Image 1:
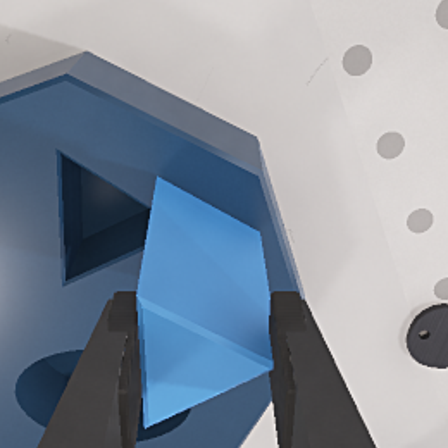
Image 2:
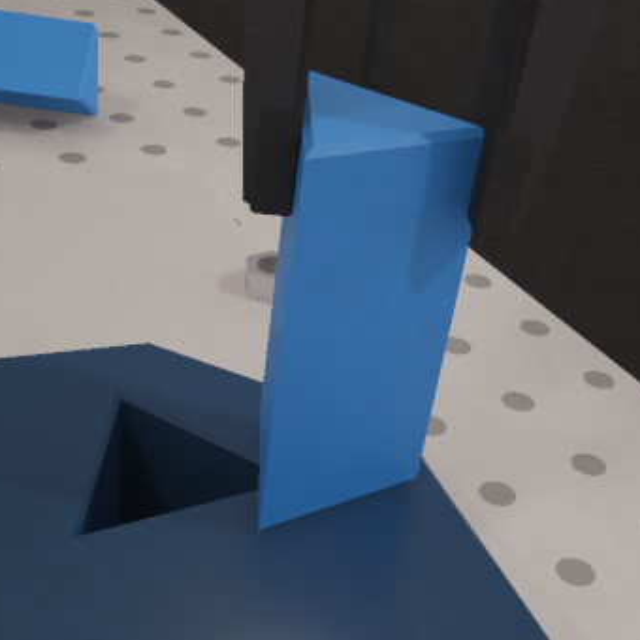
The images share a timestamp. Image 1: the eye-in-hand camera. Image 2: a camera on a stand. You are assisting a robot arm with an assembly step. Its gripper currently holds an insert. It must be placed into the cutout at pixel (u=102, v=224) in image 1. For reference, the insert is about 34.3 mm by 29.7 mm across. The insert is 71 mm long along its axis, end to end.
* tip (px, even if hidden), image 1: (192, 230)
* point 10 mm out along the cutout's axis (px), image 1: (97, 238)
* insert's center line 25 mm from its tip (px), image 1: (191, 269)
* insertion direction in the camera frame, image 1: [0.02, -0.52, 0.86]
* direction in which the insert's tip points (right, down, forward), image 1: [0.00, -0.53, 0.85]
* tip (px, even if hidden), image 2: (311, 475)
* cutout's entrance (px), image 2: (166, 464)
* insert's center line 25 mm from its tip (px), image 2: (328, 365)
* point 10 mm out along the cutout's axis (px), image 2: (167, 421)
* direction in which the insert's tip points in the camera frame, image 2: [-0.16, 0.80, 0.58]
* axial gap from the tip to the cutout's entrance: 0 mm
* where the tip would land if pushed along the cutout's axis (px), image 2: (311, 477)
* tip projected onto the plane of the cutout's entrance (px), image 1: (192, 230)

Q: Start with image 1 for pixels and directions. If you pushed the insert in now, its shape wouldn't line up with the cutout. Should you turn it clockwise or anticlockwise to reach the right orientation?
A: Turn it clockwise.

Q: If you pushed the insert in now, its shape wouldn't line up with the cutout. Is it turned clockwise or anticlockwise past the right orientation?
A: It's turned anticlockwise past it.

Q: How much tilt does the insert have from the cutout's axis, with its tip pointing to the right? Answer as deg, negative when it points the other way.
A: -1

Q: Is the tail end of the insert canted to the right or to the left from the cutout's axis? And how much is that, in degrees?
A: right, 1°
